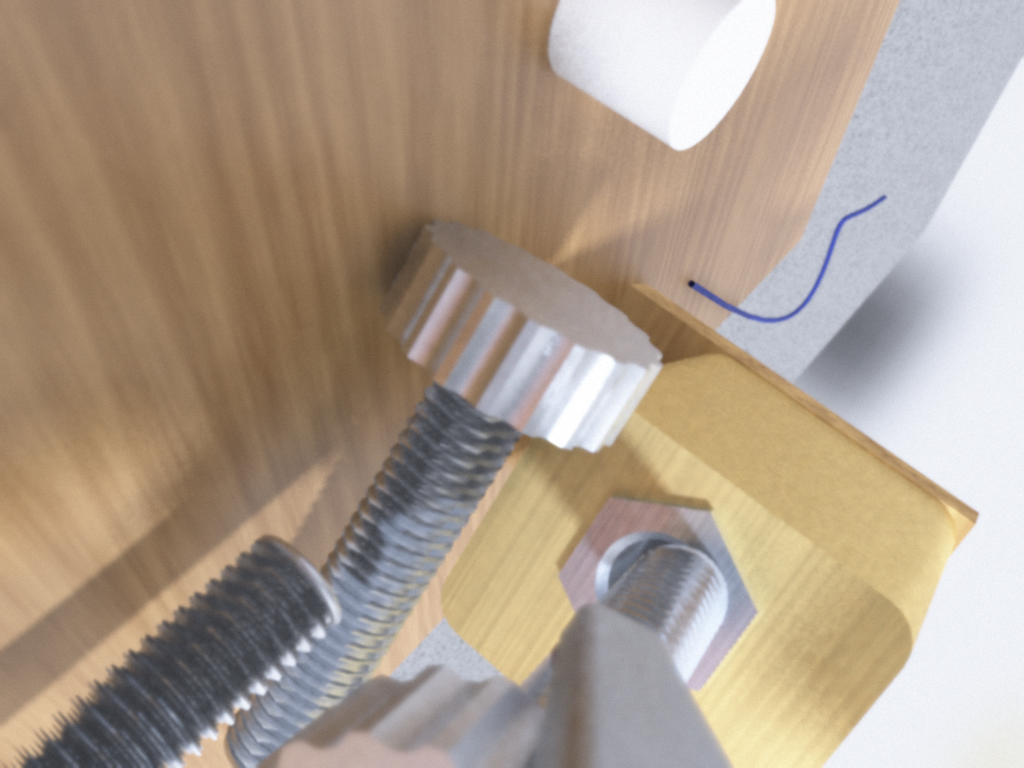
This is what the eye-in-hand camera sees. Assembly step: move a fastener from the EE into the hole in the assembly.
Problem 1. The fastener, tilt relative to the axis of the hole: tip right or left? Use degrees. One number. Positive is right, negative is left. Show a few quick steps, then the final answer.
Tip at [678, 591]
10 mm back along its center line: [665, 608]
If it were straight, that would be at [661, 605]
The difference has a component of 3.7 px right
At about 5.22 px/mm, that's 3.7 / 5.22 = 0.7 mm
Its rear end leans asin(0.7 / 10) = 4° that way, so its tip points left
So: -4
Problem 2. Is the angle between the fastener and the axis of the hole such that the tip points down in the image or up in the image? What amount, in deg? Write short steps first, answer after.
Tip at [678, 591]
10 mm back along its center line: [665, 608]
If it were straight, that would be at [661, 605]
The difference has a component of 2.8 px down in the image
At about 5.25 px/mm, that's 2.8 / 5.25 = 0.5 mm
Its rear end leans asin(0.5 / 10) = 3° that way, so its tip points up in the image
So: up, 3°
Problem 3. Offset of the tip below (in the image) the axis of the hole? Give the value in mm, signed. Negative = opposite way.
-1.4
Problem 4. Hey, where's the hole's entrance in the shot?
[653, 593]
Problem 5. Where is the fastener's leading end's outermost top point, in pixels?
[678, 546]
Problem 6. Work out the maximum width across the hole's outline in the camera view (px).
109 px
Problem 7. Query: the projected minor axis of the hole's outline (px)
96 px
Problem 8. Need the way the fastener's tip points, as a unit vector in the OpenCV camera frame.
[0.38, -0.15, 0.91]
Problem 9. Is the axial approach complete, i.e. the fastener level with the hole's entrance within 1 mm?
yes
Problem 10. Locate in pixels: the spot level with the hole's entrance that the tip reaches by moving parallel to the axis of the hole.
[680, 590]
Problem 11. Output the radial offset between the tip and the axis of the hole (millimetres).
5.5 mm
